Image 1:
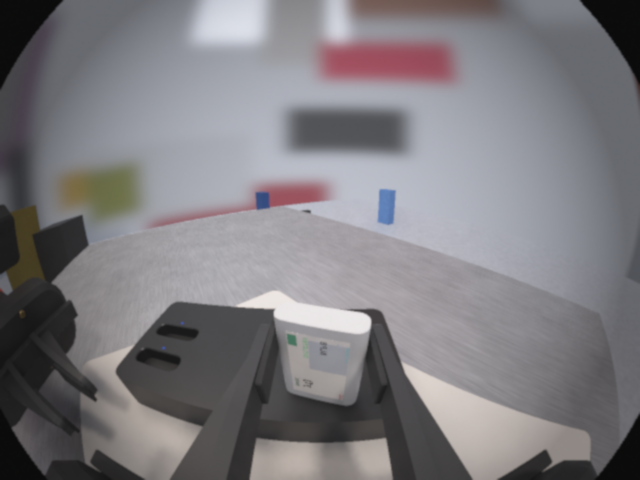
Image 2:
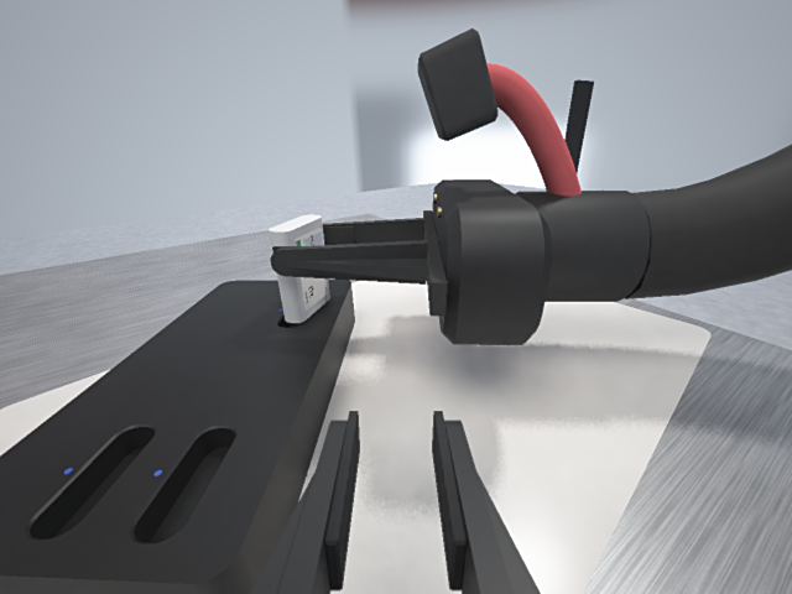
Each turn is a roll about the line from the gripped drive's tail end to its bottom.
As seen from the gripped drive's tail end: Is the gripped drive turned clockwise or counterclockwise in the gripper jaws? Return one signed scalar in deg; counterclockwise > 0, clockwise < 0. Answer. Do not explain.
-16
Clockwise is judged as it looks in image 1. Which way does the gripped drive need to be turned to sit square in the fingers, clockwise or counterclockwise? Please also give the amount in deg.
Counterclockwise, 16°
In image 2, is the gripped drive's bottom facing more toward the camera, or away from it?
Away
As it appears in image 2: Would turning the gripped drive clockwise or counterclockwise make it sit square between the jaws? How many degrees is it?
Counterclockwise, 16°
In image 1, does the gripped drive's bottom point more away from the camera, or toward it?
Away
